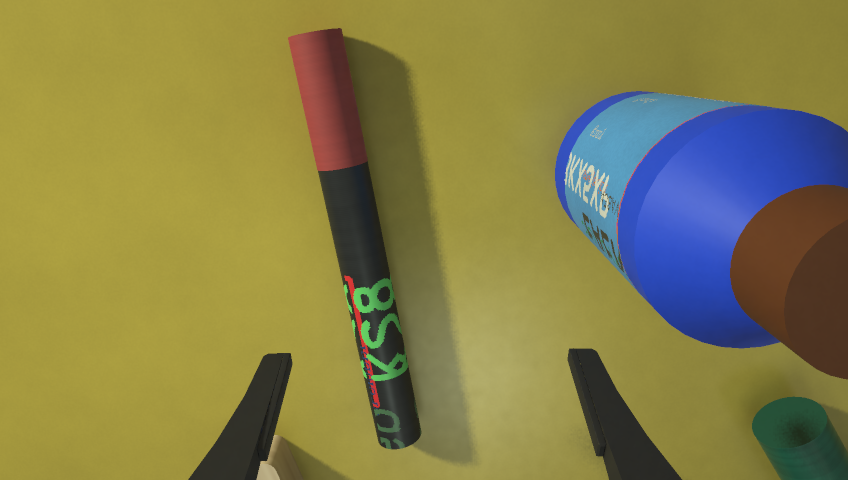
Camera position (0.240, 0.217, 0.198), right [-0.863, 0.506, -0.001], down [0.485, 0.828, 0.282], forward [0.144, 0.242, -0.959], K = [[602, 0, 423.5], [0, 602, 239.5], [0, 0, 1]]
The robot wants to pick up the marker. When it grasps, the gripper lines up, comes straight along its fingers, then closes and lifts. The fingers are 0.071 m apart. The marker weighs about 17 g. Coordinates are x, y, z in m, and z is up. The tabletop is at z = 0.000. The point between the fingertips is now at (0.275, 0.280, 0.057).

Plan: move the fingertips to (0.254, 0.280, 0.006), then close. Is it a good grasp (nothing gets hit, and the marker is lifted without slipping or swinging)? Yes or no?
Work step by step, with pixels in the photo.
Open fingertips: (378, 257) and (590, 253)
Their height above the table: 0.006 m
Way in: a finger hits the marker at (362, 279).
Answer: No
